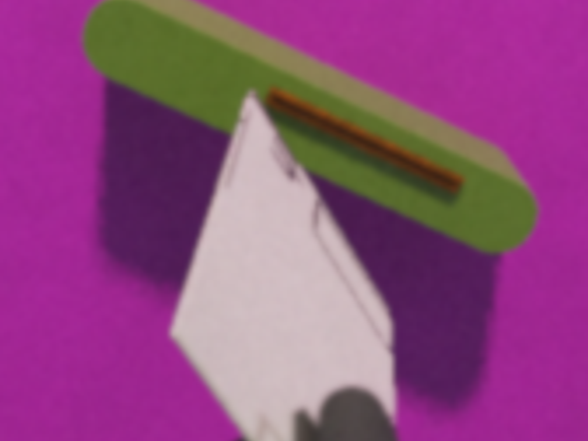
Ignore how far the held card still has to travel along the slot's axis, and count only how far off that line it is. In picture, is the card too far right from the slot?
No
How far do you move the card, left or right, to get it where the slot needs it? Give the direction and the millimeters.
12.5 mm right
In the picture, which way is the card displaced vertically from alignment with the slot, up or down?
Up
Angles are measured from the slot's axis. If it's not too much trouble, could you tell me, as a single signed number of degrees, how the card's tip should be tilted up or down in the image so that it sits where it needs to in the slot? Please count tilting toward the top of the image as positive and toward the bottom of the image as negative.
-5°
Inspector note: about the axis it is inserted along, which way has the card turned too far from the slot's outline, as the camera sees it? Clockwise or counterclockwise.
clockwise
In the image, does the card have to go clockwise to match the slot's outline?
No.
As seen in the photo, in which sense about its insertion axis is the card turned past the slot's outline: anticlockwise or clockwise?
clockwise
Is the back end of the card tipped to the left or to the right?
left
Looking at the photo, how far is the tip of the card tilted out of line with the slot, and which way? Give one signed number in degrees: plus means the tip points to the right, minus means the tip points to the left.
3°
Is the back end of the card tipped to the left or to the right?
left
